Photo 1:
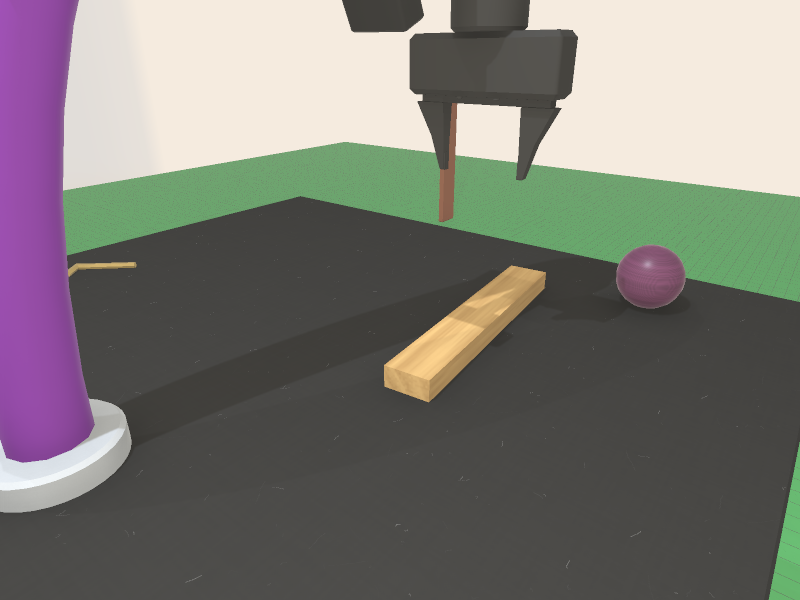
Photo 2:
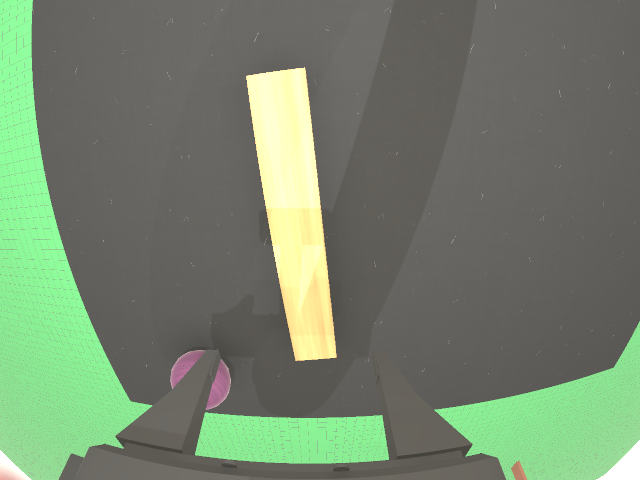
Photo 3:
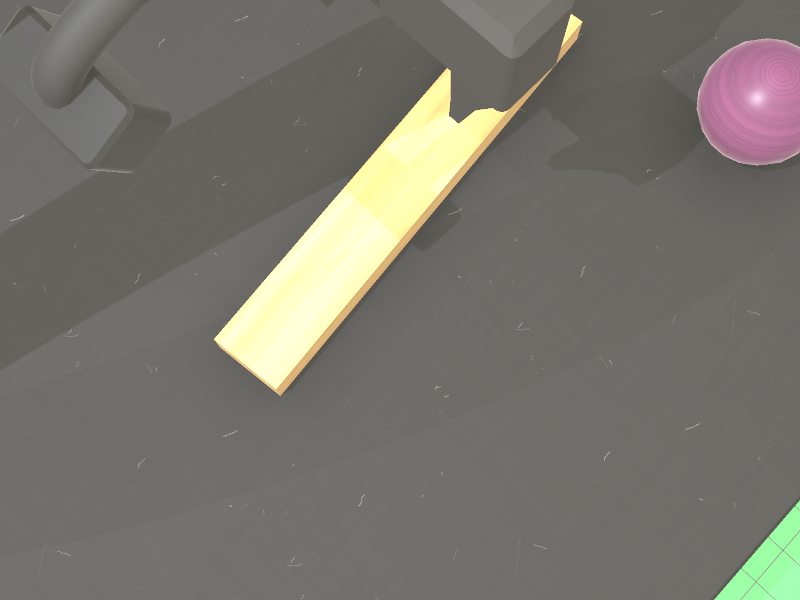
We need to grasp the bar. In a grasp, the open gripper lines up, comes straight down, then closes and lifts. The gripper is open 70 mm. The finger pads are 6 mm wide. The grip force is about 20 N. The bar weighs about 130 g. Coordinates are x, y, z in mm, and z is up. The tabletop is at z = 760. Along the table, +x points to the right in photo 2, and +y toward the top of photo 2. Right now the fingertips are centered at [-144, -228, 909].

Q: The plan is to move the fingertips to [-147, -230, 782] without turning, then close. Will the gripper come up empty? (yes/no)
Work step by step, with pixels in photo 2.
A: Open fingertips: [254, 242] and [343, 242]
Their height above the table: 22 mm
Way in: clear.
Between the pads: nothing. They close 3 mm short of it.
Answer: yes
